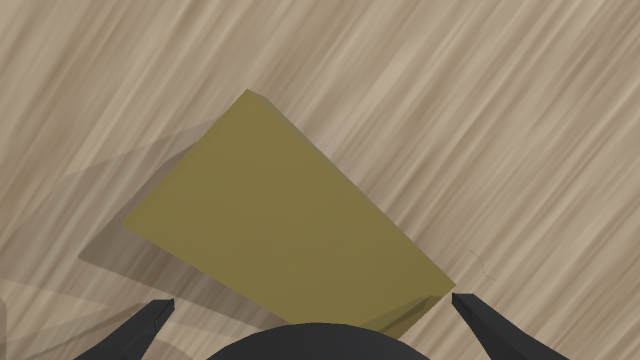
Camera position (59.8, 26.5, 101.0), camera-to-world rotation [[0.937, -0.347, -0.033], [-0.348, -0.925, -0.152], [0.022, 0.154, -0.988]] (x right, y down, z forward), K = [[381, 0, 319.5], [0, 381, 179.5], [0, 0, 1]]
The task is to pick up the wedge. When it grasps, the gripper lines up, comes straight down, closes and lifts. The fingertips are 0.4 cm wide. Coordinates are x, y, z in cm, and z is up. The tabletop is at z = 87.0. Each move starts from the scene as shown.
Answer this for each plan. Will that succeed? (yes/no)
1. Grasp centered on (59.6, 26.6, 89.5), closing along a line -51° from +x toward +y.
no
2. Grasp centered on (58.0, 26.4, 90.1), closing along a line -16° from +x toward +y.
no
